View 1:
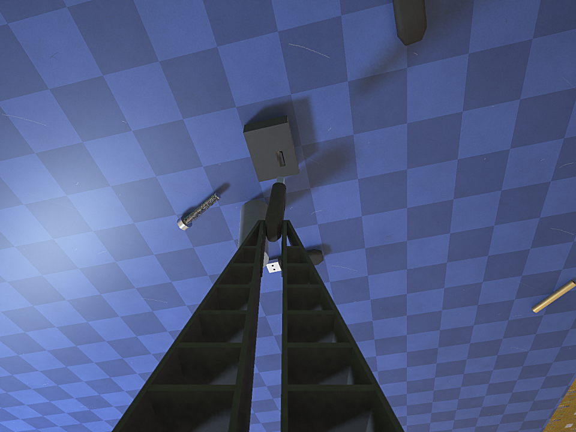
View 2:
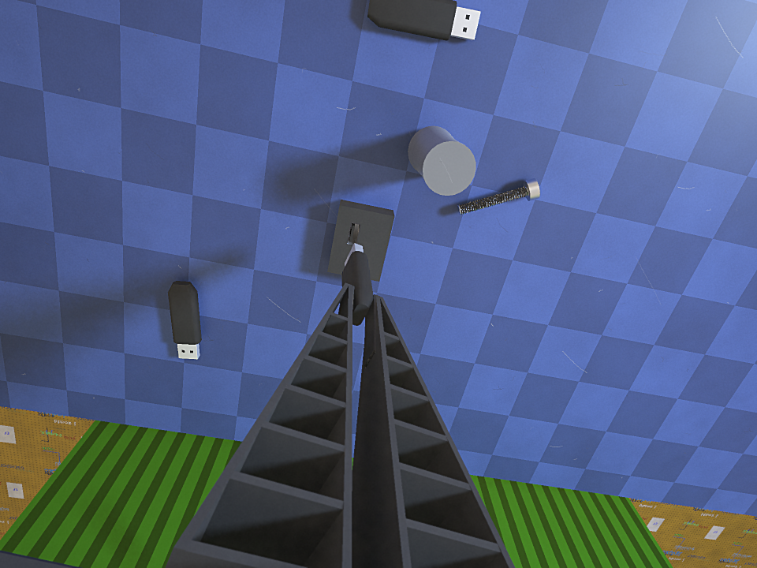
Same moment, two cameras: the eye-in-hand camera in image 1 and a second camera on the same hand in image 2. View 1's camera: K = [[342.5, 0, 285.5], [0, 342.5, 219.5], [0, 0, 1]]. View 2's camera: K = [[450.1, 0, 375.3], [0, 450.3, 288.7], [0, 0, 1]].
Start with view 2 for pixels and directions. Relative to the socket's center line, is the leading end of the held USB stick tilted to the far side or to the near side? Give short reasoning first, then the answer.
Leading end at (353,254)
50 mm back along its center line: (358,311)
If it were straight, that would be at (350,299)
The difference has a component of 11.6 px to the far side
At about 2.29 px/mm, that's 11.6 / 2.29 = 5.1 mm
Its rear end leans asin(5.1 / 50) = 6° that way, so its leading end points to the near side
So: near side
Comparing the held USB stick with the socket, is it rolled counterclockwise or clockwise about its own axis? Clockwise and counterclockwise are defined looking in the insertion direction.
clockwise
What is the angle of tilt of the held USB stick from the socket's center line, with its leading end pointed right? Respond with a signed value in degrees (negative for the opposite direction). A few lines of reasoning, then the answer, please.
Leading end at (353,254)
50 mm back along its center line: (358,311)
If it were straight, that would be at (350,299)
The difference has a component of 8.5 px right
At about 2.57 px/mm, that's 8.5 / 2.57 = 3.3 mm
Its rear end leans asin(3.3 / 50) = 4° that way, so its leading end points left
So: -4
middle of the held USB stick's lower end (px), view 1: (280,184)
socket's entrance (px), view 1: (280,159)
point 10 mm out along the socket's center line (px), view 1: (280,166)
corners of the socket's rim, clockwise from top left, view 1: (275,152), (282,150), (285,165), (279,167)
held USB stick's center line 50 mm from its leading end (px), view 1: (272,231)
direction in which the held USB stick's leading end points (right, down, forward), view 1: [0.07, -0.56, 0.83]
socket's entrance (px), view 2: (353,234)
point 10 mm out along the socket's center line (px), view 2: (353,240)
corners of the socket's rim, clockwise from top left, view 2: (351,223), (360,224), (355,245), (347,243)
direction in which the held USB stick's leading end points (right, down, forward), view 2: [-0.08, -0.51, 0.86]
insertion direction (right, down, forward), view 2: [-0.02, -0.42, 0.91]
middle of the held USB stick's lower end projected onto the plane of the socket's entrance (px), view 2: (354,233)
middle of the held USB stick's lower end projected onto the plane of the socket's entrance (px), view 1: (280,159)
